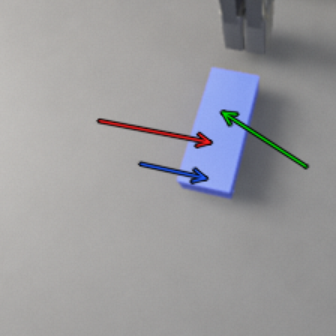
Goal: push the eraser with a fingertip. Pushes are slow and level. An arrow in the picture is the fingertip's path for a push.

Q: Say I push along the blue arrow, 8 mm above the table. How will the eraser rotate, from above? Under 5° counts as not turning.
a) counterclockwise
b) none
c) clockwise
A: a
